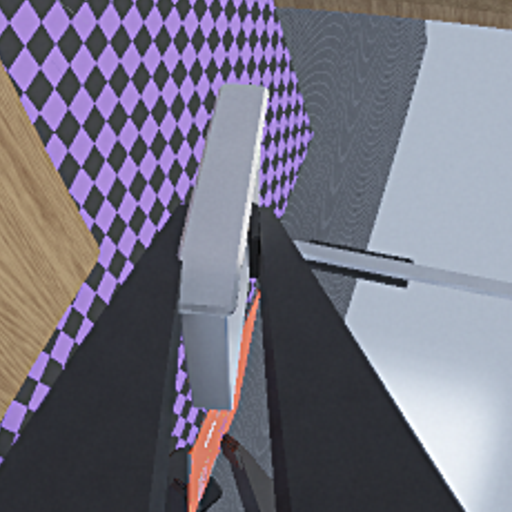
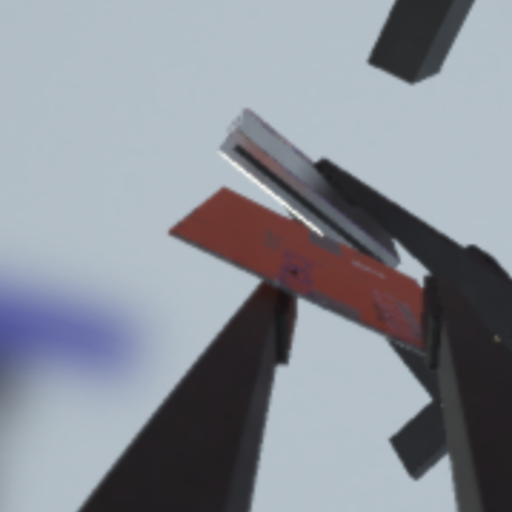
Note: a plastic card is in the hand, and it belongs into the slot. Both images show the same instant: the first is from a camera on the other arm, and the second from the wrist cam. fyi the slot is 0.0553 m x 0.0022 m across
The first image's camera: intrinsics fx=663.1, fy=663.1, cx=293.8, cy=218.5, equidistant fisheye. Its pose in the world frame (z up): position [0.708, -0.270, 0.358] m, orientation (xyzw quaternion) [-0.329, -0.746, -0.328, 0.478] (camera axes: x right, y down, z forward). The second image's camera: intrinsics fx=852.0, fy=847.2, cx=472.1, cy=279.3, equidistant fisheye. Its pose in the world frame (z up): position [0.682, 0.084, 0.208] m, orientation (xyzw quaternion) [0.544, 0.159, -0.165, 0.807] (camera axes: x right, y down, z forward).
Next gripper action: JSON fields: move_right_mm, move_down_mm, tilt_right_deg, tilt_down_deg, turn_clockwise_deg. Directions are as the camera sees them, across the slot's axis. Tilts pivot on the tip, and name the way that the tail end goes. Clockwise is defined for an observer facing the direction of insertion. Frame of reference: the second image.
{"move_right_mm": -2.2, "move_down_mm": -0.4, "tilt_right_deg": -1, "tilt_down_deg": 7, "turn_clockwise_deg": 13}

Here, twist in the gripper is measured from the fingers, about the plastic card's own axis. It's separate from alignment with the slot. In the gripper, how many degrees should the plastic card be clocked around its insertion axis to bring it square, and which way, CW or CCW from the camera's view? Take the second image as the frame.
24° CCW

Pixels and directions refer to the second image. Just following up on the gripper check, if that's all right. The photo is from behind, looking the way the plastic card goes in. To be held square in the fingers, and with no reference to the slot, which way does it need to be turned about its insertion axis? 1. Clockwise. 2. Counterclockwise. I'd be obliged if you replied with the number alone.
2
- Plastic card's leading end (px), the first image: (226, 365)
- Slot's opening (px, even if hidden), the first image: (229, 295)
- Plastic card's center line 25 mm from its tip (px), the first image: (221, 402)
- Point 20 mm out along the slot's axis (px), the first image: (231, 342)
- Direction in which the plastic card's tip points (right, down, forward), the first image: [0.15, -0.63, -0.76]
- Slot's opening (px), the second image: (310, 207)
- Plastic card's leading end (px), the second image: (319, 234)
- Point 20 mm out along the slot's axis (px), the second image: (310, 224)
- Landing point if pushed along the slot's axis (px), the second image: (318, 208)
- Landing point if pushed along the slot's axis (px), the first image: (223, 301)
